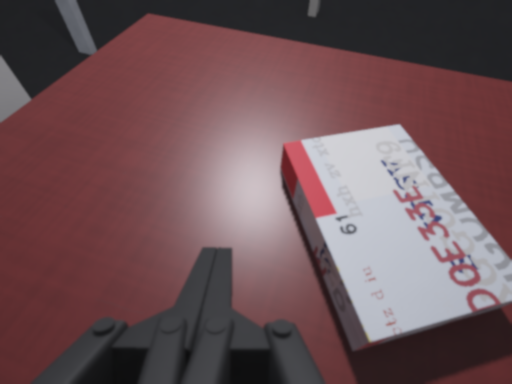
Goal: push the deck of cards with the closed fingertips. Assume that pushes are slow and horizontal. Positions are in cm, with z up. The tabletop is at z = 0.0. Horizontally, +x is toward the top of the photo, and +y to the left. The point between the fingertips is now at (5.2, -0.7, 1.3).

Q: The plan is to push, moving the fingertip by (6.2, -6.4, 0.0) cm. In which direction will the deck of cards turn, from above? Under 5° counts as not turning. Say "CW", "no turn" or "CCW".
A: CW

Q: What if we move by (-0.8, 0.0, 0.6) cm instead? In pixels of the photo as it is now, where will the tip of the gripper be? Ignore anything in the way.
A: (214, 288)

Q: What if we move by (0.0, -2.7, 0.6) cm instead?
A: (289, 266)

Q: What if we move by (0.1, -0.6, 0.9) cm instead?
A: (230, 260)

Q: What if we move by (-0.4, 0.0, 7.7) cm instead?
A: (178, 120)
